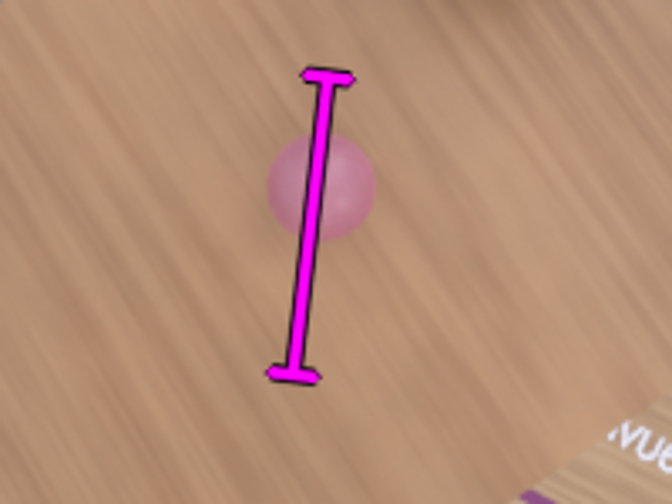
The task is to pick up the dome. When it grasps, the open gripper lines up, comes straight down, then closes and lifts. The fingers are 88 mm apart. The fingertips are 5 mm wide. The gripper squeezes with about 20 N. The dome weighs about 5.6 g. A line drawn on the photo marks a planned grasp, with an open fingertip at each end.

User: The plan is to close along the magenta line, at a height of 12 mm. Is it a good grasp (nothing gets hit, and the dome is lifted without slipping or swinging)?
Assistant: No
